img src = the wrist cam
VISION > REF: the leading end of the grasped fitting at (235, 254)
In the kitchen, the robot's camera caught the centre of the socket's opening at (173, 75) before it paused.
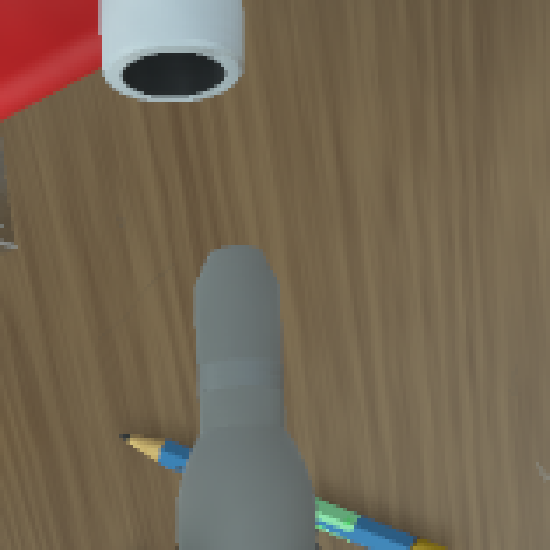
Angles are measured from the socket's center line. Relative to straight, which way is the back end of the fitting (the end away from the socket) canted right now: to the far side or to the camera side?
Camera side
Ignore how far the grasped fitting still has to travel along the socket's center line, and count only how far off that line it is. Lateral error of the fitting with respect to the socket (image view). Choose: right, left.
Right
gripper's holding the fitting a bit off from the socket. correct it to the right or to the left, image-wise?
to the left
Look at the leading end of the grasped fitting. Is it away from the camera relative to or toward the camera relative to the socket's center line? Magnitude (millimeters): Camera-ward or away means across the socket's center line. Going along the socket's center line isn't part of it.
3.4 mm away
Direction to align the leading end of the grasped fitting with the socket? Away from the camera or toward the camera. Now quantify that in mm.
3.4 mm toward
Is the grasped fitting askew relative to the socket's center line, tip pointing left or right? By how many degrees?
1 degree left
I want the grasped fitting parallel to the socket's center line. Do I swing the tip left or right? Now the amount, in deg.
1 degree right
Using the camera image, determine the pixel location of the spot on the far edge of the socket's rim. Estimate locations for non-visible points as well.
(175, 96)
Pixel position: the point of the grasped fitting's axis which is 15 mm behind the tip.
(241, 407)
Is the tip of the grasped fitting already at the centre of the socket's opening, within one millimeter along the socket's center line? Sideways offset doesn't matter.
No
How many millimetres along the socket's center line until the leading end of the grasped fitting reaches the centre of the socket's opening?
15.4 mm
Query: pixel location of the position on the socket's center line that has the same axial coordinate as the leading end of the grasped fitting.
(179, 247)
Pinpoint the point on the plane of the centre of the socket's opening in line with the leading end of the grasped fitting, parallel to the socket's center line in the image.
(230, 88)
